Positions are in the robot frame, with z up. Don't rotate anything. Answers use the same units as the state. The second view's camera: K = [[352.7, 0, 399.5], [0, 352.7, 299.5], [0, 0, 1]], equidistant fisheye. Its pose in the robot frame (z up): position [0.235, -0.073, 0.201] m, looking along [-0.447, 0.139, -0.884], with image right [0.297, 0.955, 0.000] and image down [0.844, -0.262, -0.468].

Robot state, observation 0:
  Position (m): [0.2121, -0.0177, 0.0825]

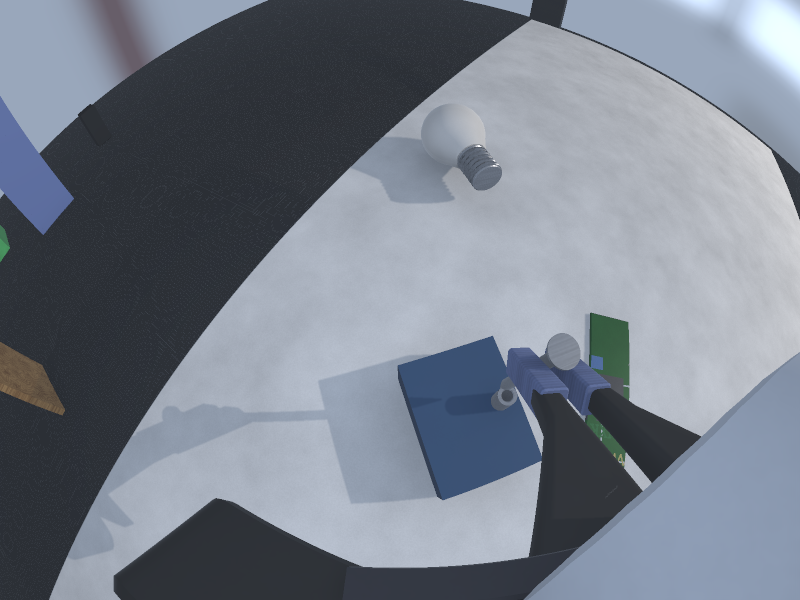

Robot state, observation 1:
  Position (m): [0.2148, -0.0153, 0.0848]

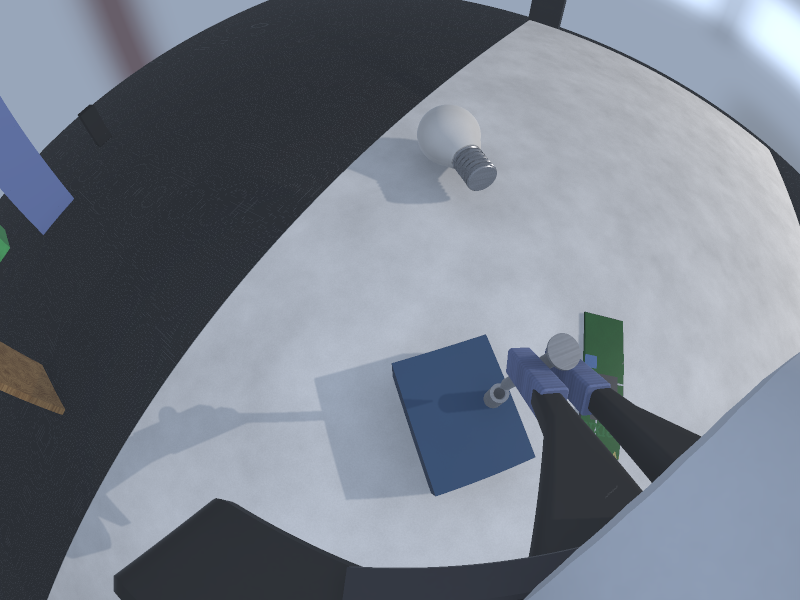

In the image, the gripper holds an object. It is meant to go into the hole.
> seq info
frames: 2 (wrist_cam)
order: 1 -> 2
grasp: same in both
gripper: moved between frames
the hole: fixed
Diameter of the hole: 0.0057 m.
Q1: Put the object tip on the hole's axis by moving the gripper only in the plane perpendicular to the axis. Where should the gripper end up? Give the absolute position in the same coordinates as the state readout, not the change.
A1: [0.2166, -0.0155, 0.0848]
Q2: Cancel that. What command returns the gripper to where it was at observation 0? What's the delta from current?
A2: [-0.0027, -0.0024, -0.0023]
